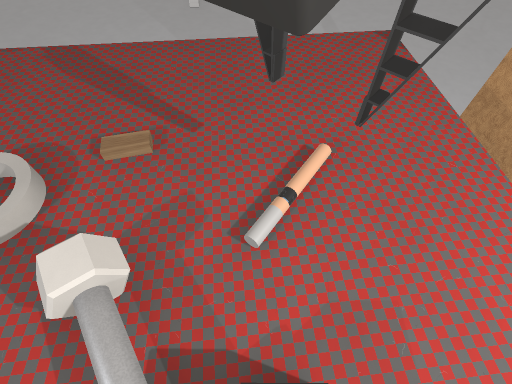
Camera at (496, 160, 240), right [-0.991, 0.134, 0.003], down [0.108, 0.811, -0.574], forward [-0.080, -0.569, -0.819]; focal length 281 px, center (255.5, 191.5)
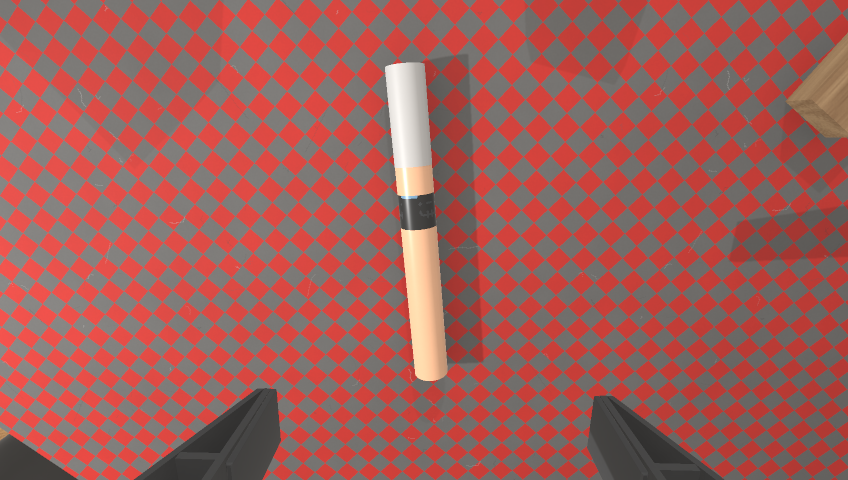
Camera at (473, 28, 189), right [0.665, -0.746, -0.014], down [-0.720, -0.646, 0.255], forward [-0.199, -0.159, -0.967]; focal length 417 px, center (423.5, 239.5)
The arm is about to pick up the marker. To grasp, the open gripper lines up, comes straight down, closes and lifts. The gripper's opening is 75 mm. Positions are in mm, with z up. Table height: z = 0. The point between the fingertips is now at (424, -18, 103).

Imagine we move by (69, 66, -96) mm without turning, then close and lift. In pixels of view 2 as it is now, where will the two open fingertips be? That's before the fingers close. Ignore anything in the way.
(333, 57) and (517, 59)

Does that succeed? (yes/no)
yes
